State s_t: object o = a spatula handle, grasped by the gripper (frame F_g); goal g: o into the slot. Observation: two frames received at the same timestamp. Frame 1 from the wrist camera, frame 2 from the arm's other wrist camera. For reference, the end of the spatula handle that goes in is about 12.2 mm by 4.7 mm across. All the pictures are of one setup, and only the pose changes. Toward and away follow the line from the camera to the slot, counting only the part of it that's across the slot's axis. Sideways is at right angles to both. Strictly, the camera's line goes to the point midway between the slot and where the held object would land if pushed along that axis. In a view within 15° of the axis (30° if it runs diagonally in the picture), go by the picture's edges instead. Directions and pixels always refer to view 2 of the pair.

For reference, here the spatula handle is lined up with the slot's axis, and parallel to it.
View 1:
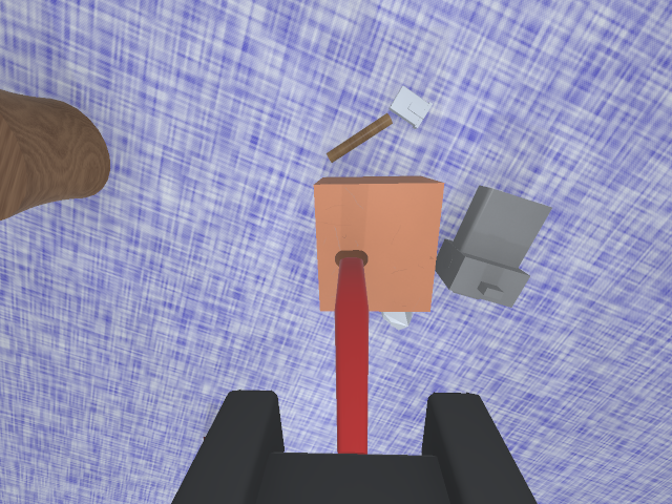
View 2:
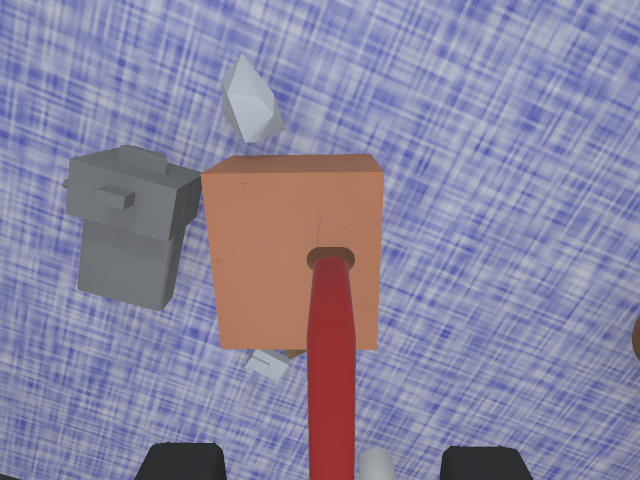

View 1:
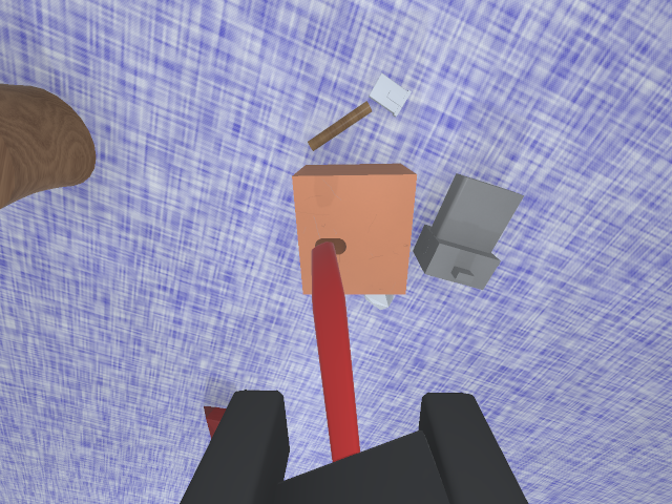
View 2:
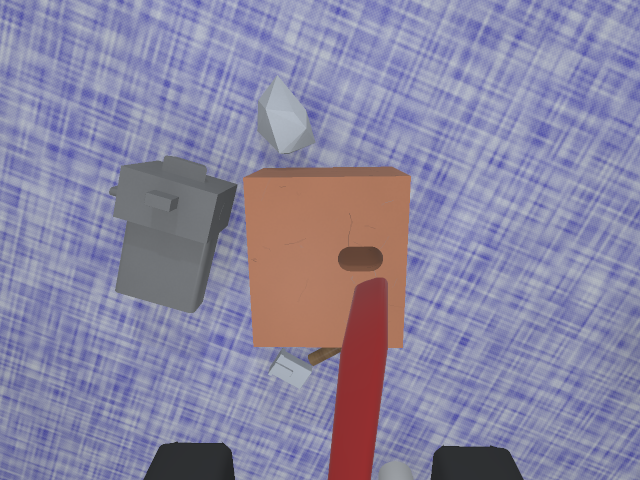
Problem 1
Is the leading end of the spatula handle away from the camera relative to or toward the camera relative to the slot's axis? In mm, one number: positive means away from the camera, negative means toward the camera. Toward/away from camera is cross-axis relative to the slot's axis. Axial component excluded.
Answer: +6.1
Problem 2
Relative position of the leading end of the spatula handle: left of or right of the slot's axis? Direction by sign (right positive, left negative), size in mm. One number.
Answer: +1.9
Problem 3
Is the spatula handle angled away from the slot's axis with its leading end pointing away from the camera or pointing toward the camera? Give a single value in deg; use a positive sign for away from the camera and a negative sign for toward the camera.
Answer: +2
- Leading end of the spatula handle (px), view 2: [371, 282]
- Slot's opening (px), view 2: [360, 258]
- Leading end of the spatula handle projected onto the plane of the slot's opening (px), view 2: [368, 272]

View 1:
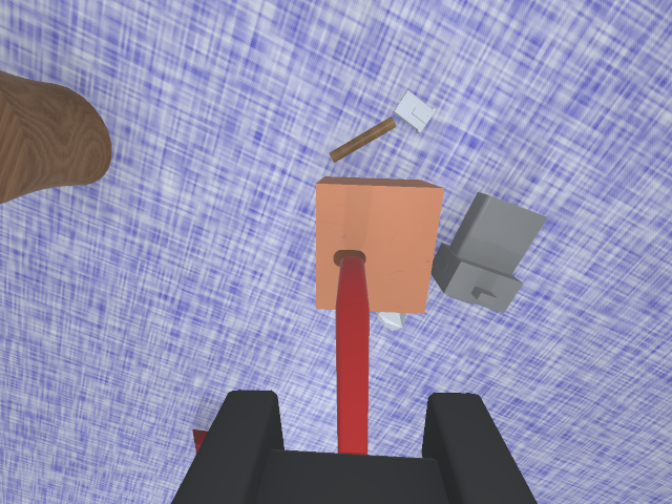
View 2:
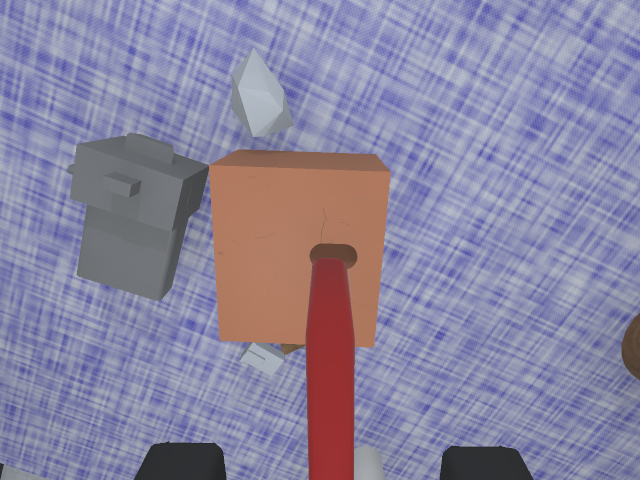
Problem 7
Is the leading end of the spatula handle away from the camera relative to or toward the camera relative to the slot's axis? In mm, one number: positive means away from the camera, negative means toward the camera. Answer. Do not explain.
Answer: +0.8
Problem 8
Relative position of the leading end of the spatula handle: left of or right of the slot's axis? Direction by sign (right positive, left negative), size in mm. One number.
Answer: -1.5
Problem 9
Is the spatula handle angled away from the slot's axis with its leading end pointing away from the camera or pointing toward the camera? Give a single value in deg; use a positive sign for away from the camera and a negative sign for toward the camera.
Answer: 0
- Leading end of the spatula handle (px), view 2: [329, 261]
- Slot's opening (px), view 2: [333, 256]
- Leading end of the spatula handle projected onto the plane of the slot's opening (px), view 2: [329, 258]

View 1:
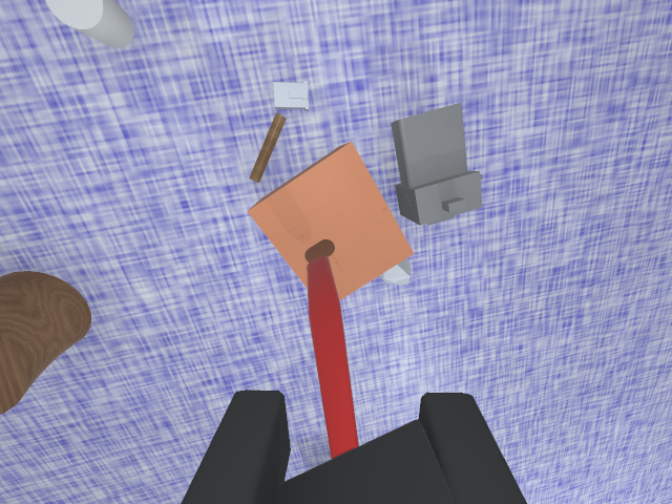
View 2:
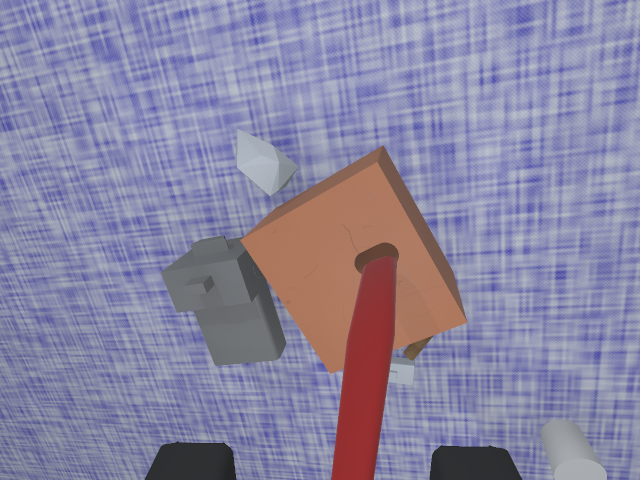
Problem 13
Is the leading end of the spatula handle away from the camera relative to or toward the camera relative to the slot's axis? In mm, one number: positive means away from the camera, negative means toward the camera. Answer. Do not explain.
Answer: -2.5
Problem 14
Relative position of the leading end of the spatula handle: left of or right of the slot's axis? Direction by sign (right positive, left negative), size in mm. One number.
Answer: +1.6
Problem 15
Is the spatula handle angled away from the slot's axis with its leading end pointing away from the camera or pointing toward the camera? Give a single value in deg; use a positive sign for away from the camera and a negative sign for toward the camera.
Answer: +1
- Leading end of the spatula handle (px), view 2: [380, 261]
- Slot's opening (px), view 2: [376, 259]
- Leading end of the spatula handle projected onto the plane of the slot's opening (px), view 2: [381, 254]

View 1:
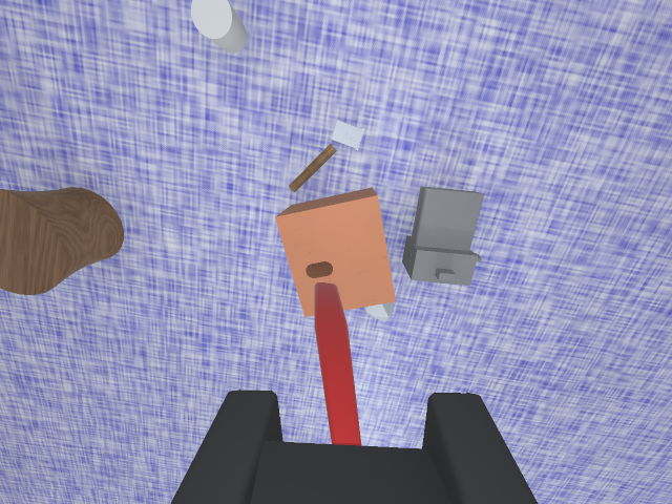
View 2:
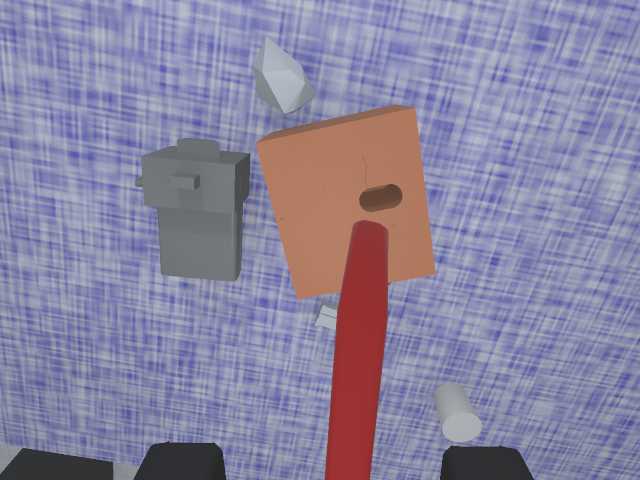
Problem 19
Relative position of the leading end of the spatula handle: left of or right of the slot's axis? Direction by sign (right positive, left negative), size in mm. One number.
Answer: -7.1
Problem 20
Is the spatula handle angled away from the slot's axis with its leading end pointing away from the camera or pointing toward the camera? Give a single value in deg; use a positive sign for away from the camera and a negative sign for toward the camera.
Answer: -5
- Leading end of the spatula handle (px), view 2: [370, 224]
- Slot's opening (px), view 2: [380, 198]
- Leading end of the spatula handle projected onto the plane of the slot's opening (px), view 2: [364, 204]

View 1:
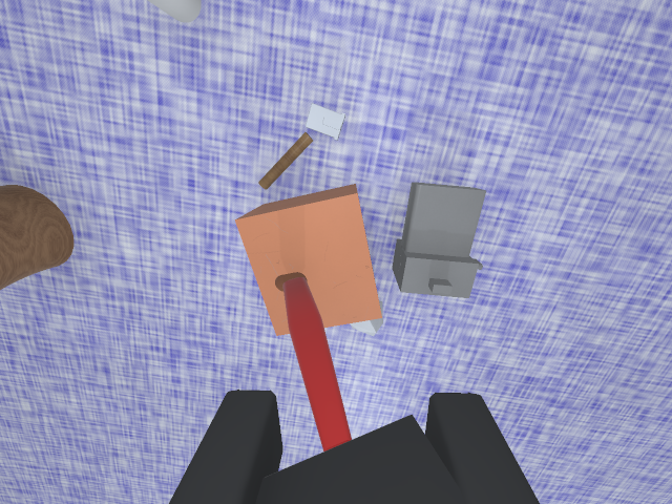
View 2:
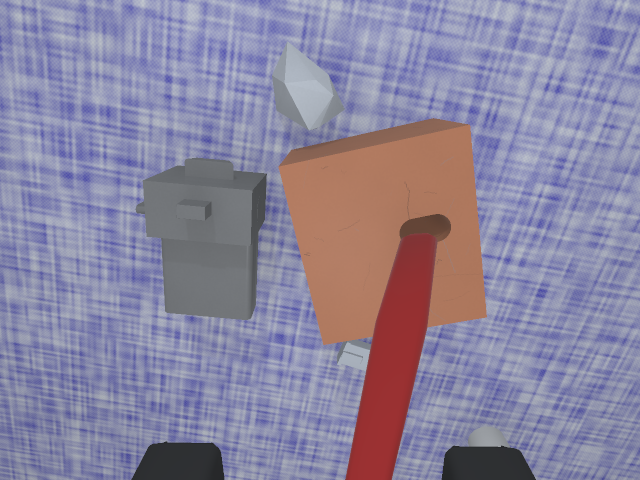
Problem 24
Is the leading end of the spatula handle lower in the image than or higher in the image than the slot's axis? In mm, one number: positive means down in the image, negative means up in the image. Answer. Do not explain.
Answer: +1.7
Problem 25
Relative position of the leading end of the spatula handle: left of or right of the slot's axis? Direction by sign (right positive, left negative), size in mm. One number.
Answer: -2.3
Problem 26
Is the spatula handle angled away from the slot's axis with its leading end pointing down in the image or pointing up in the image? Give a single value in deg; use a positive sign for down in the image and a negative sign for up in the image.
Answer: -7
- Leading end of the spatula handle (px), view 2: [419, 237]
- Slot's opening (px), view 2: [425, 230]
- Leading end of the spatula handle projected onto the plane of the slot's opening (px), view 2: [418, 235]
